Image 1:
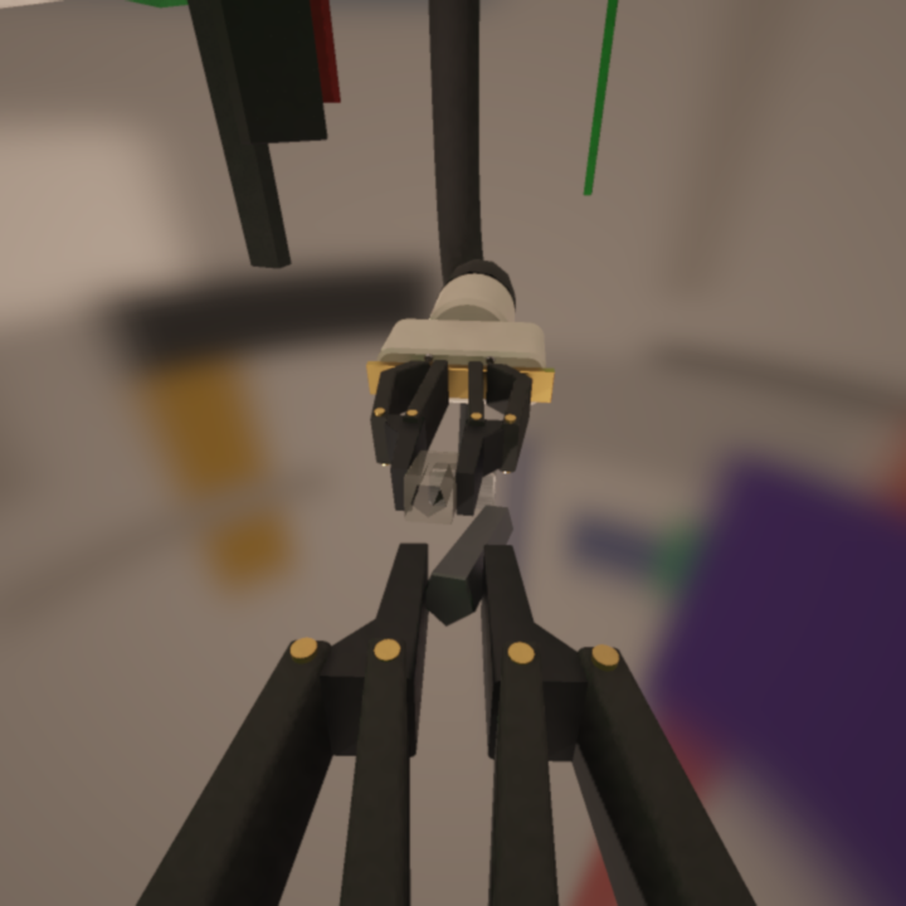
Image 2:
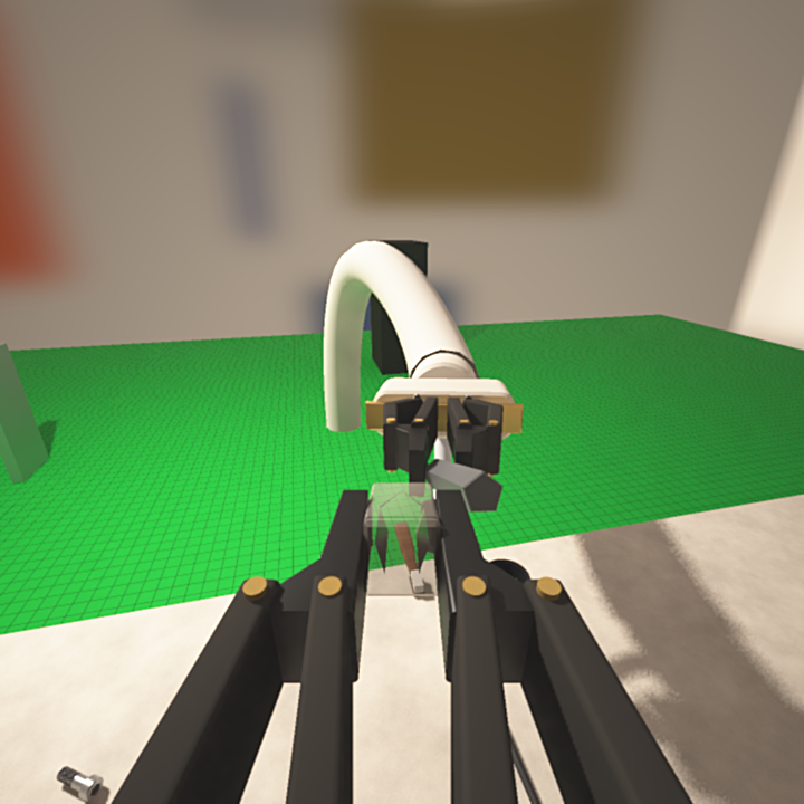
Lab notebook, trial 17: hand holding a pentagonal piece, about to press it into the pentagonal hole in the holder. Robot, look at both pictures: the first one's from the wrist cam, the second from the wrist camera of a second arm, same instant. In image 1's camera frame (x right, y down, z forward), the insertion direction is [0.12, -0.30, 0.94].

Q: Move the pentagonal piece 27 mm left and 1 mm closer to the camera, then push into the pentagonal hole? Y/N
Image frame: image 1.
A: No. Tilt the pentagonal piece's rear end 10 degrees right and 9 degrees farther from the camera, pivoting on its leading end. Then make that move, and slide it straight in.
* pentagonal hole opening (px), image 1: x=428, y=500
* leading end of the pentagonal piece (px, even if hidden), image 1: x=496, y=520
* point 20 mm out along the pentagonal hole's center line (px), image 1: x=418, y=523
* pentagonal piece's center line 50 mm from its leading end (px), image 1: x=466, y=567
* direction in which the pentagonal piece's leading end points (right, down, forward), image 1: [0.25, -0.12, 0.96]
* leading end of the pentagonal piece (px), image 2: x=483, y=493
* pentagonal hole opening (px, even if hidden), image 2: x=401, y=513
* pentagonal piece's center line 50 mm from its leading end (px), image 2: x=446, y=477
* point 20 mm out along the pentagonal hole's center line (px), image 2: x=401, y=493
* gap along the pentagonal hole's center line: 2 mm
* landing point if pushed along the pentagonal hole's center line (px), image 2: x=484, y=495
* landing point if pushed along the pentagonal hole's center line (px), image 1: x=496, y=519
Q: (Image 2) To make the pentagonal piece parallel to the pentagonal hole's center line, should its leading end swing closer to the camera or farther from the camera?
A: farther
